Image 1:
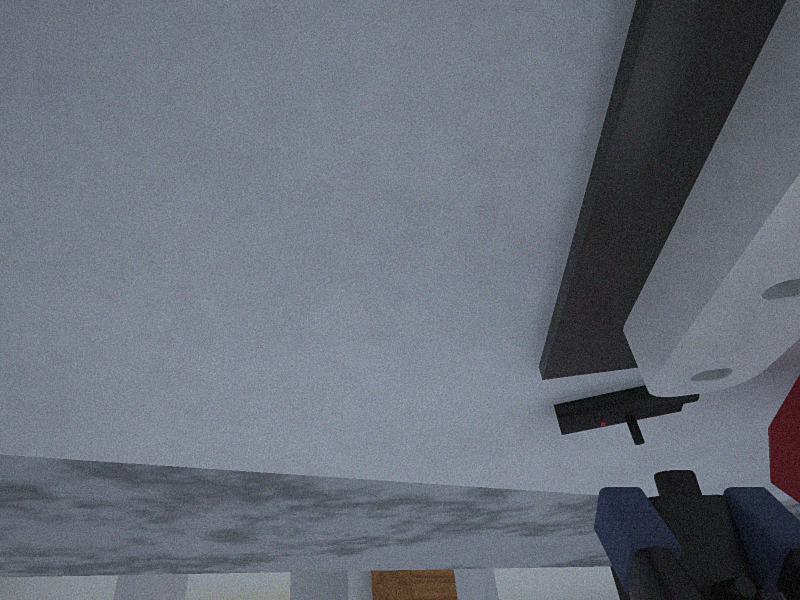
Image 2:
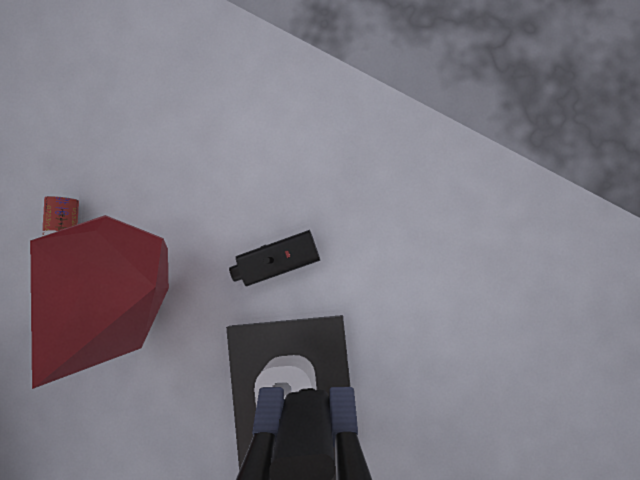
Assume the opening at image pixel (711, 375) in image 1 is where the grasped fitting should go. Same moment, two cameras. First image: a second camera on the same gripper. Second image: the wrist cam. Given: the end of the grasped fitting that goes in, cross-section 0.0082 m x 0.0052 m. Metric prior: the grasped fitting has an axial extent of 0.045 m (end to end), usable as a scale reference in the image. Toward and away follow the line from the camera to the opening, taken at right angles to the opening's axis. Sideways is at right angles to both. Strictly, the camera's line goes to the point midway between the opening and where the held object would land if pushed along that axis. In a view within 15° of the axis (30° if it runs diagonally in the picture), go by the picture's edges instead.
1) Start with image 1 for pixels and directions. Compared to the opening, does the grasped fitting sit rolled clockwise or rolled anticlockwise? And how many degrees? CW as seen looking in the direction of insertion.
2 degrees clockwise

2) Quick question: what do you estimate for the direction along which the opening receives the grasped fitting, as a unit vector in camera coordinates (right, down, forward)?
[-0.09, -0.81, 0.58]

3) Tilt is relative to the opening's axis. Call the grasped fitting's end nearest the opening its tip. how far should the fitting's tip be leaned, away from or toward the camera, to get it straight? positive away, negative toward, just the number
-3°

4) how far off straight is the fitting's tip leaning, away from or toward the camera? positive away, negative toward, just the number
+3°

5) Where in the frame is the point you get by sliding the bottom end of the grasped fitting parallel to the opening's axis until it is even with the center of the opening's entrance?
(640, 392)

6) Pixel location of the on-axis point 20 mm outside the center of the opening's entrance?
(756, 464)

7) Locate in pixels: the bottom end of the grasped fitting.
(673, 473)

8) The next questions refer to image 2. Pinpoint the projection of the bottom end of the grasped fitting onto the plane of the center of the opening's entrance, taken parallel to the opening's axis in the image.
(312, 377)

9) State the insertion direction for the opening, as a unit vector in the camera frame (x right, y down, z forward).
[0.07, 0.04, 1.00]

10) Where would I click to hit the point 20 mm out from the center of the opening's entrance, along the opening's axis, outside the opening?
(271, 410)

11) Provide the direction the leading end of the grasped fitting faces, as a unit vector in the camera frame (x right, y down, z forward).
[-0.02, 0.03, 1.00]

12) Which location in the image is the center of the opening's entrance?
(281, 389)

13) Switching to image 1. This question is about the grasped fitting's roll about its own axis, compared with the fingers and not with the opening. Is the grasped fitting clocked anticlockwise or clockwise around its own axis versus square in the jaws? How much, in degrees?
5 degrees anticlockwise

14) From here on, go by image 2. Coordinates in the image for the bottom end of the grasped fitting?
(307, 394)
